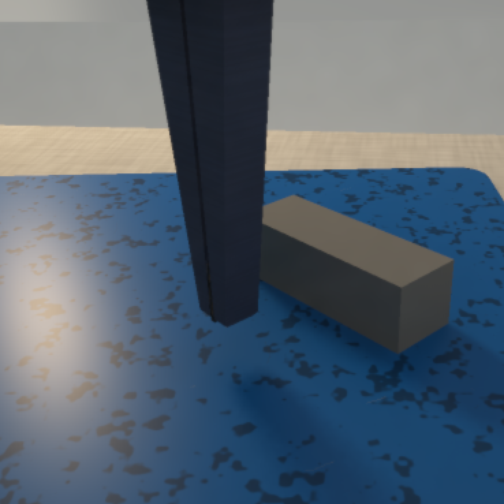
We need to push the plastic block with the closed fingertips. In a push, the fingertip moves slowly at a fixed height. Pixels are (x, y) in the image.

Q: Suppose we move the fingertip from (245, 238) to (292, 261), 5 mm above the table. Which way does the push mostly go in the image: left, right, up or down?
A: right

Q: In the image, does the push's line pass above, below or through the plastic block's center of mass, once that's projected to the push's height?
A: Through it

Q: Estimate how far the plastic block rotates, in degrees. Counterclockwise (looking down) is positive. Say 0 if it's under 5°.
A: 0
